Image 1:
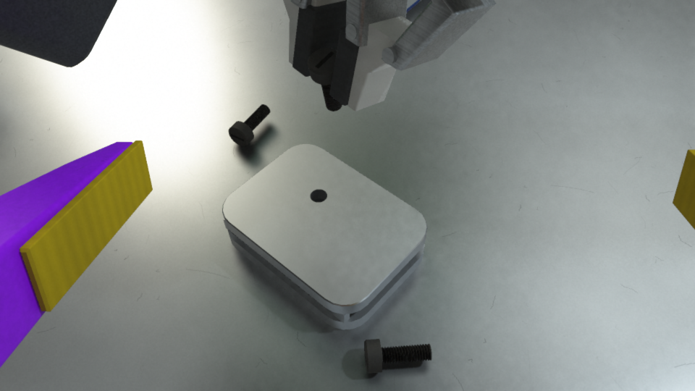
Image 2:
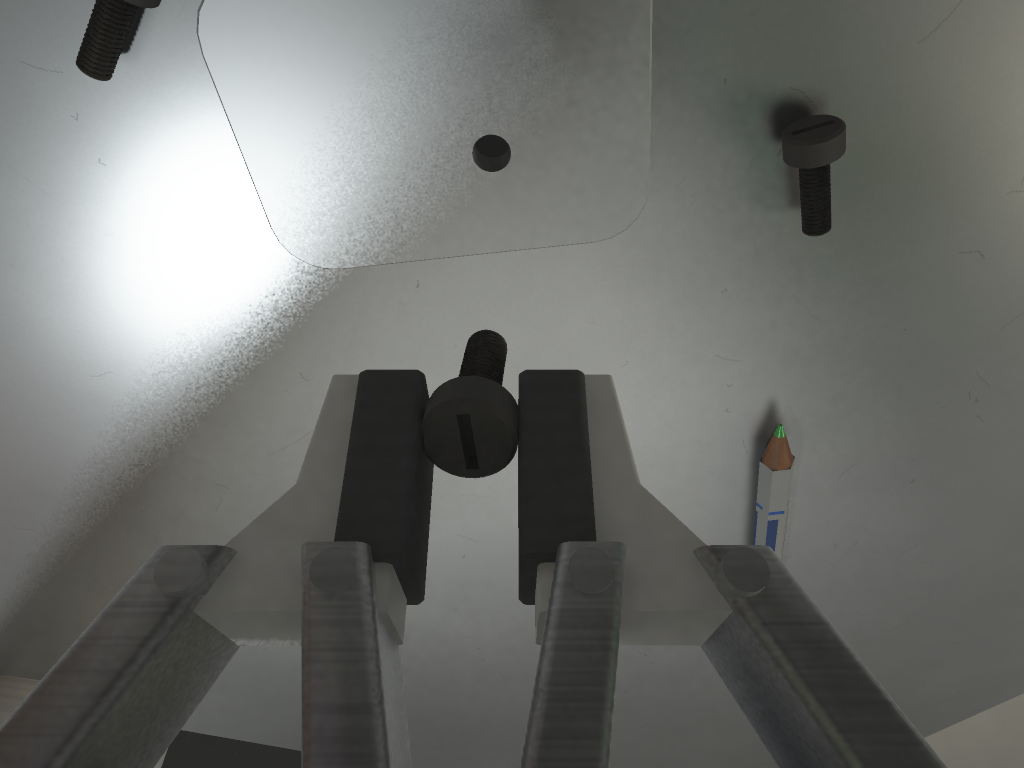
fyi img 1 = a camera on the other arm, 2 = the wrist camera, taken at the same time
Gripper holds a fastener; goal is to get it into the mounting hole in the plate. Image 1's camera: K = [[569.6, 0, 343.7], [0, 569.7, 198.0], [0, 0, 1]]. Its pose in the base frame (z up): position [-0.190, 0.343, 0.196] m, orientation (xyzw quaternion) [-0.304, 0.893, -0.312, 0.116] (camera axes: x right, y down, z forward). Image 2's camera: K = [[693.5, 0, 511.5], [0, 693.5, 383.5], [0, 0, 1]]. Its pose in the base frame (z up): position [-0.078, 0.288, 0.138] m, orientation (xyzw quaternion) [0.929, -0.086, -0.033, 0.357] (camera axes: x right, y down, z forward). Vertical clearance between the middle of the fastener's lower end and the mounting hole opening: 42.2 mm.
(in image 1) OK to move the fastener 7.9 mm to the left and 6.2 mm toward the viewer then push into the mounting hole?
Not yet. Swing the fastener's rear end 6 deg to the right and 10 deg away from the viewer, pivoting on its leading end. Then make that move, and guide it straight in.
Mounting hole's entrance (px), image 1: x=318, y=195
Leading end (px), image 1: x=334, y=105
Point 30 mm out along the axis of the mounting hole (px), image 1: x=314, y=143
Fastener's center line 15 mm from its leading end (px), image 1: x=328, y=76
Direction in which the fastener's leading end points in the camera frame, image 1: [0.11, 0.48, 0.87]
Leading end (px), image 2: x=487, y=347
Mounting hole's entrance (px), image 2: x=491, y=153
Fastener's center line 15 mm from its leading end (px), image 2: x=475, y=404
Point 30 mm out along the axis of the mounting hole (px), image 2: x=487, y=240
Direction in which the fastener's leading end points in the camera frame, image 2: [0.06, -0.52, 0.85]
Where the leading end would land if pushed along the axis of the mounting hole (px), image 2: x=493, y=205
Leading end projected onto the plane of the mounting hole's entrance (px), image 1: x=337, y=182

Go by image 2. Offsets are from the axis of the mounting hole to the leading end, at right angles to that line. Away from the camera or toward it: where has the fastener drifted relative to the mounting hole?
Away from it

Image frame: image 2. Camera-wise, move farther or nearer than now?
Nearer
